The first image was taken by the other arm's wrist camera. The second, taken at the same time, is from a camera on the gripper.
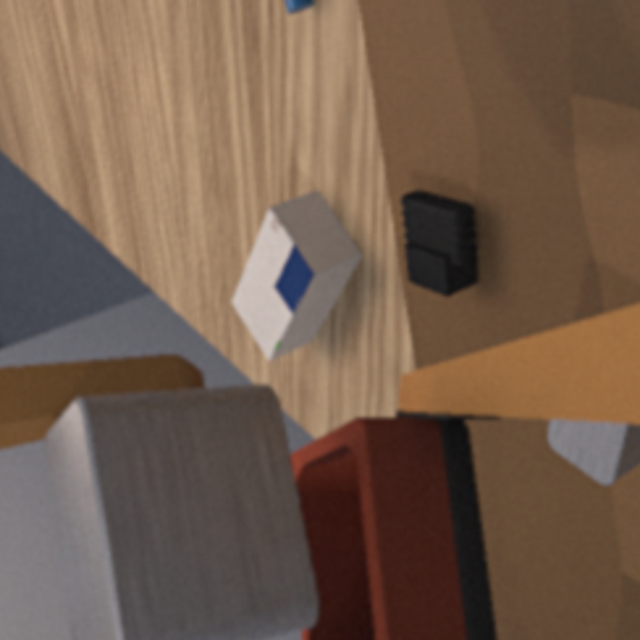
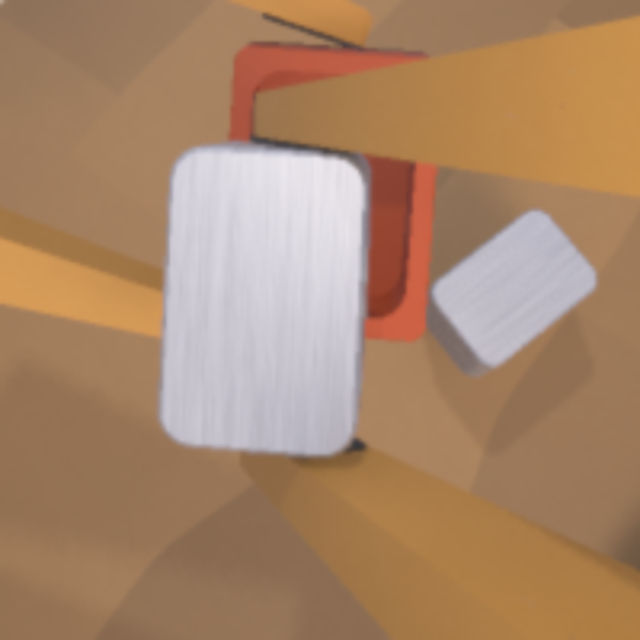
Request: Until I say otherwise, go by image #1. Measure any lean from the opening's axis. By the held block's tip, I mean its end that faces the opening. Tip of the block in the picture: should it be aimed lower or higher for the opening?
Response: lower
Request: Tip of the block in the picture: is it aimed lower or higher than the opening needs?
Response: higher
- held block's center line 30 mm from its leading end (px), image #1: (99, 539)
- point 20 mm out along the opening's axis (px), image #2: (329, 217)
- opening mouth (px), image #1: (333, 569)
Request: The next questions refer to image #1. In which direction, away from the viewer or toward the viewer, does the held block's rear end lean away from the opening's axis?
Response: toward
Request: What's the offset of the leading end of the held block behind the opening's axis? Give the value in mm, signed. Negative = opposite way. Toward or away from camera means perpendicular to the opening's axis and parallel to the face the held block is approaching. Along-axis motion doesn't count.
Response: -6
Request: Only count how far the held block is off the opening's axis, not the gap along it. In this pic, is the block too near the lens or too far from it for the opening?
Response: Too near
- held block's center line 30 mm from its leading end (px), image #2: (264, 297)
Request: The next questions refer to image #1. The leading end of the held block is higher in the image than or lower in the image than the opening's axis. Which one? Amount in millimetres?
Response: higher, 11 mm
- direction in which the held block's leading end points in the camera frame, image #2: [0.12, 0.04, 0.99]
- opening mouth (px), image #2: (329, 195)
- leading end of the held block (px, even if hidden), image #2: (283, 269)
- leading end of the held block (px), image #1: (266, 512)
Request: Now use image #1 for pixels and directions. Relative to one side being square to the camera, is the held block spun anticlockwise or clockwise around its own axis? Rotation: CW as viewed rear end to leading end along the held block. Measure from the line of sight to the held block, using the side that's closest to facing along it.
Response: anticlockwise
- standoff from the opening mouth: 15 mm
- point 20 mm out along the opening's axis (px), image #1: (232, 577)
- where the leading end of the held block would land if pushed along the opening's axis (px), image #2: (287, 249)
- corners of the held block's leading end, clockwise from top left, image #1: (219, 421), (275, 380), (323, 621), (258, 633)
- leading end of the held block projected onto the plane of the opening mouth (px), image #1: (342, 508)
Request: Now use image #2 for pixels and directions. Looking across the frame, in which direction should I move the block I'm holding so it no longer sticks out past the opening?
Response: To the right.
